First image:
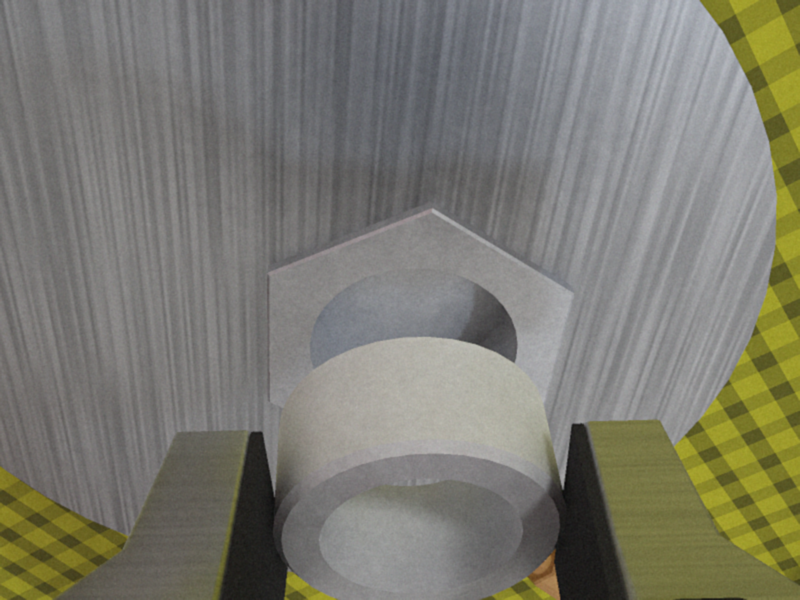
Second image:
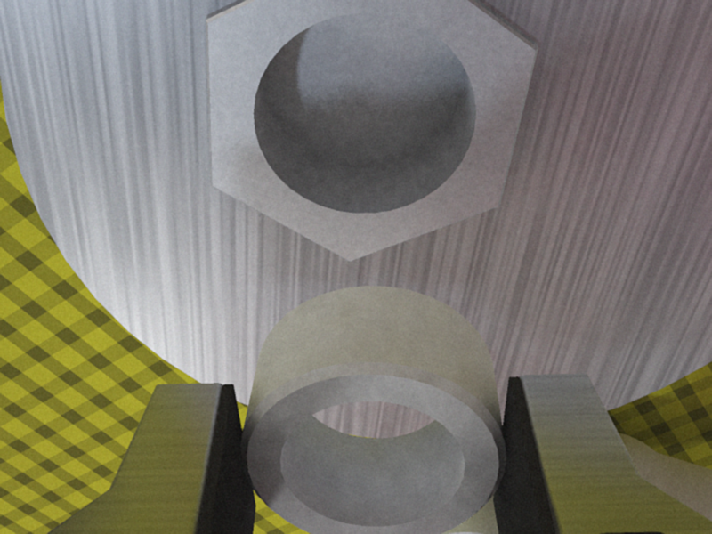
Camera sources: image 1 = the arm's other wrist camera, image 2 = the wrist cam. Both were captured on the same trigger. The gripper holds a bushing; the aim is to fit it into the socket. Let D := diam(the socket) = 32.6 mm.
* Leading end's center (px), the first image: (412, 431)
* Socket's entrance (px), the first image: (413, 351)
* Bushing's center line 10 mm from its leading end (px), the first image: (418, 505)
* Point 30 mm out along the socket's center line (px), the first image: (417, 504)
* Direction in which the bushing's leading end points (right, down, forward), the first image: [-0.05, -0.67, 0.74]
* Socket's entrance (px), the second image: (364, 122)
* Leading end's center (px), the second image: (374, 381)
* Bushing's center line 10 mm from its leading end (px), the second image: (372, 440)
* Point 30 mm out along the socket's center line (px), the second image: (368, 244)
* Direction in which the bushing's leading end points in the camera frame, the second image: [0.04, -0.57, 0.82]
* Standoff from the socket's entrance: 34.3 mm
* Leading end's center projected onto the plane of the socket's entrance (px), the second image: (369, 225)
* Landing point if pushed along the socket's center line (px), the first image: (408, 255)
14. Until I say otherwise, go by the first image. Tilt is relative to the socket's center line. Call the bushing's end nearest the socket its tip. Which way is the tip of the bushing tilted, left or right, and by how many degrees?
Left, 3 degrees
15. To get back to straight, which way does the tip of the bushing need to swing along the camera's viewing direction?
Away from the camera
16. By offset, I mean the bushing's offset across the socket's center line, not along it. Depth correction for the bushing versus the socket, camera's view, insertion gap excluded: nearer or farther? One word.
farther
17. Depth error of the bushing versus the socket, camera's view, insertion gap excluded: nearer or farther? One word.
nearer
